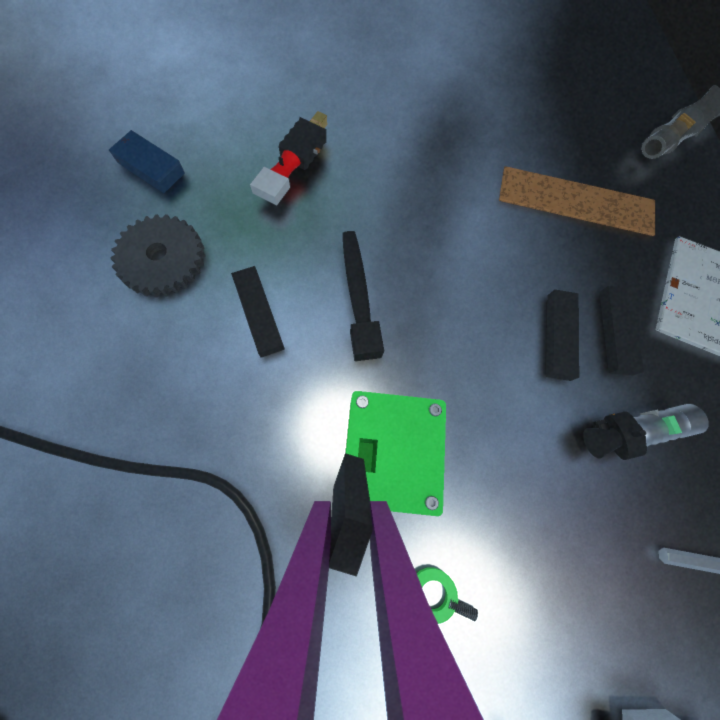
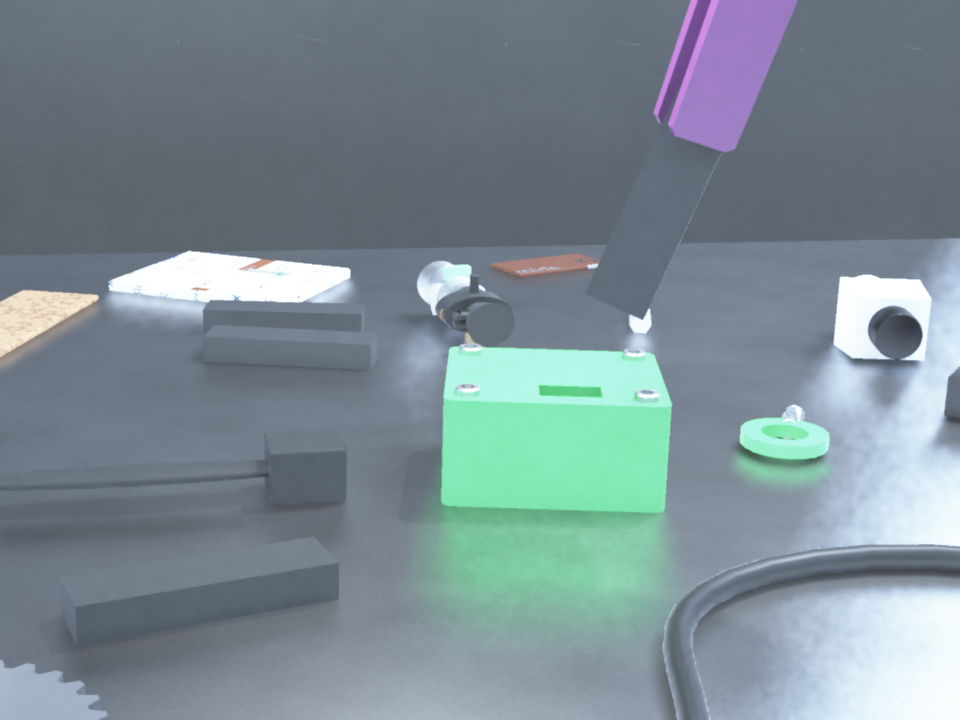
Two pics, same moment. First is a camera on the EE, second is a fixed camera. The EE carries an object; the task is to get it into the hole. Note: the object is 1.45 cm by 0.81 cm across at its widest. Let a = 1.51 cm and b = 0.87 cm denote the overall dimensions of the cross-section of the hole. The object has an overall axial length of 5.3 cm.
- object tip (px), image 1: (348, 472)
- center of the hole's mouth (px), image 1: (367, 455)
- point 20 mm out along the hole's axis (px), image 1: (371, 452)
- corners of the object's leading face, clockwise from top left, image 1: (344, 452), (363, 458), (352, 492), (333, 486)
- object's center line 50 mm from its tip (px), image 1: (350, 541)
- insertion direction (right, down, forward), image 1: [-0.04, 0.29, 0.96]
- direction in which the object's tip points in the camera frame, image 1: [-0.02, -0.08, 1.00]
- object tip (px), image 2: (615, 304)
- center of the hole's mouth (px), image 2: (570, 391)
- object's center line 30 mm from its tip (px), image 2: (670, 184)
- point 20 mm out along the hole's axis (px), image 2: (574, 310)
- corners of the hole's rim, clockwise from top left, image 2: (538, 384), (600, 386), (603, 397), (539, 395)
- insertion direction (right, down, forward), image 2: [-0.03, 0.96, 0.28]
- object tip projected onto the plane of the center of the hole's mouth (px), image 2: (610, 403)
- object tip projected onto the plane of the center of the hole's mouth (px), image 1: (346, 473)
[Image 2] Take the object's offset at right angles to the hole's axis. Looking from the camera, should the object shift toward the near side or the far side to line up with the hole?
Far side
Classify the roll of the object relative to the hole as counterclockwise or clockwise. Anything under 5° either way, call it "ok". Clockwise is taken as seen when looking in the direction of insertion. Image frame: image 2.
clockwise
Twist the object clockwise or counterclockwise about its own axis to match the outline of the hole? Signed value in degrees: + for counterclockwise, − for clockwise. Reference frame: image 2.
12
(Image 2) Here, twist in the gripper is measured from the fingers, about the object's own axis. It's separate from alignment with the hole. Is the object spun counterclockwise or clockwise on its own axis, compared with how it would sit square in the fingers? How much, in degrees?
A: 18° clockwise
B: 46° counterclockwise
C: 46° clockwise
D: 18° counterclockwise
A
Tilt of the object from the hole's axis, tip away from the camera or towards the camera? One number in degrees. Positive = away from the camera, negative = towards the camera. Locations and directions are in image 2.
-3
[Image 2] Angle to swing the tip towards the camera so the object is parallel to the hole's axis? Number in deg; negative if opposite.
-3
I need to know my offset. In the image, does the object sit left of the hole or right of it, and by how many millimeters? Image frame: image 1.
Left of it, 9.6 mm
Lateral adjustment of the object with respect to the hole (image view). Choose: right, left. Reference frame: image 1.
Right
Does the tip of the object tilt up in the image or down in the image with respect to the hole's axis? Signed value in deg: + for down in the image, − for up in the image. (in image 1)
-21
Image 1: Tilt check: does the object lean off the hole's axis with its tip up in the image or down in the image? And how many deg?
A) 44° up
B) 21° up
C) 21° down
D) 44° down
B
